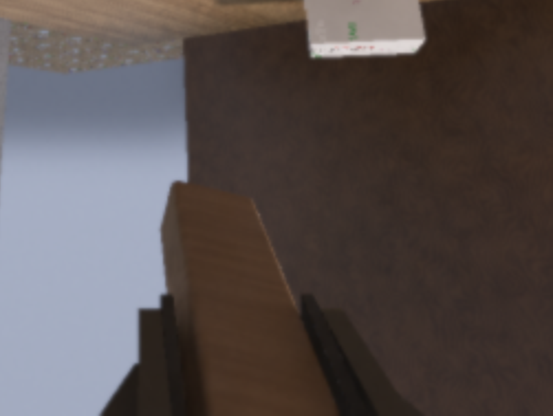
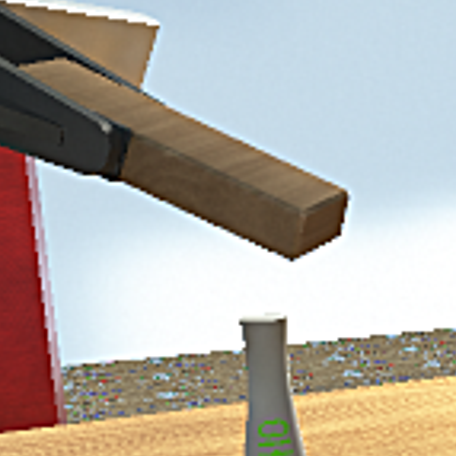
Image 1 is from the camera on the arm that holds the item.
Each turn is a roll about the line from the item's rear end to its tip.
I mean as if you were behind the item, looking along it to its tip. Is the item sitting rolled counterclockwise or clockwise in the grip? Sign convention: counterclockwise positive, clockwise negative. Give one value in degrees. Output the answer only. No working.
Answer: -14

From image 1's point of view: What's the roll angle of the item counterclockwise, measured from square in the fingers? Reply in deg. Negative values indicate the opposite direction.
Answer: -14

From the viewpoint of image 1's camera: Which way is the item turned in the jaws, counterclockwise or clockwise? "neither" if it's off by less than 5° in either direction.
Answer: Clockwise
